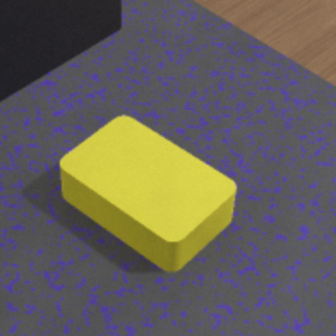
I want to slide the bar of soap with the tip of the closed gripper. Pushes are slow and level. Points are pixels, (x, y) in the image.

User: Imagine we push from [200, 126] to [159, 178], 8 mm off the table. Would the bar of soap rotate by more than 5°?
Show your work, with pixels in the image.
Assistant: In the image, it goes mostly down.
The center of mass is at [146, 190]. Projected to the push's height, it's at [146, 196].
The push's line passes through the center of mass.
Pushing down, through the center of mass, slides it with almost no turn.
Answer: No
